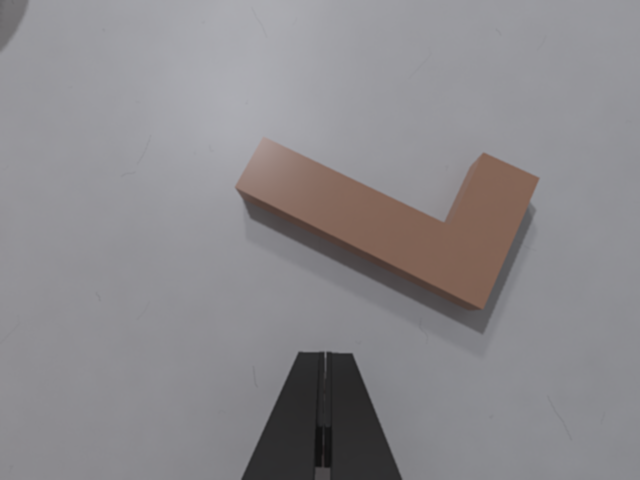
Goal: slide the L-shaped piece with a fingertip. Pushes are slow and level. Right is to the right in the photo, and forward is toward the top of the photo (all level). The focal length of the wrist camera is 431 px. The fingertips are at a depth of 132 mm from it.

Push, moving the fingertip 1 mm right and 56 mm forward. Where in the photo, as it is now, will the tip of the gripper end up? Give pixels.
(327, 195)

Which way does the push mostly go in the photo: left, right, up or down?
up

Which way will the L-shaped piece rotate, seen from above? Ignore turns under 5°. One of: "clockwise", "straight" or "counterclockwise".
clockwise
